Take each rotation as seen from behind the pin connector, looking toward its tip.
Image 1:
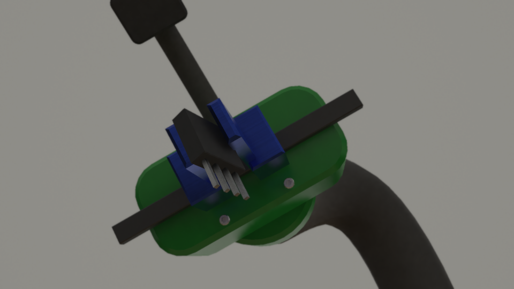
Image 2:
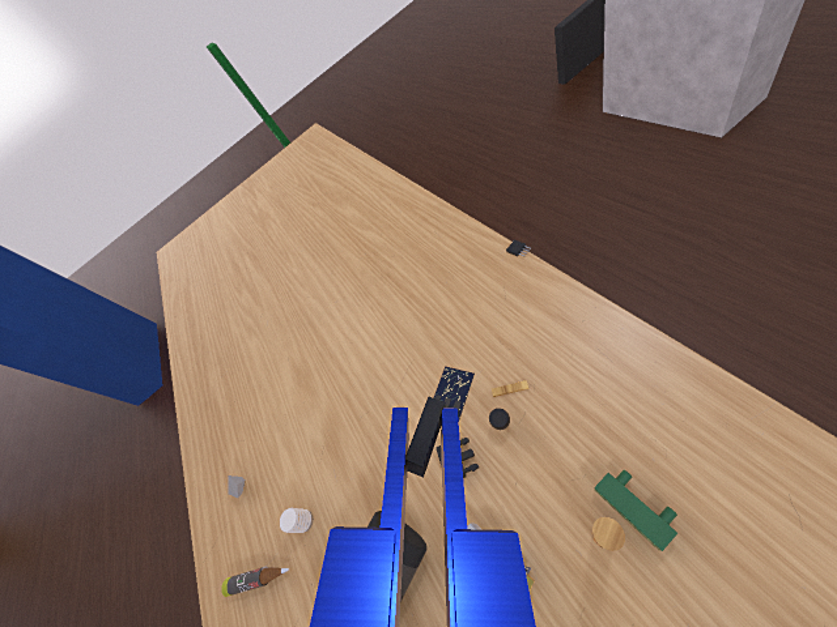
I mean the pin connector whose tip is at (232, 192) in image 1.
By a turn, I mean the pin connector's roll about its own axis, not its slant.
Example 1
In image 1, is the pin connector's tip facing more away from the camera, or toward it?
Toward
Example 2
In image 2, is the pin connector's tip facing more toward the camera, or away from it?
Away
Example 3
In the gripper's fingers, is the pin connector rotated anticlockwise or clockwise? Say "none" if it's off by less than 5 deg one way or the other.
Clockwise
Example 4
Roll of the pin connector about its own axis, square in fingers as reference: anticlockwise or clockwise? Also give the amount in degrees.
Clockwise, 20 deg
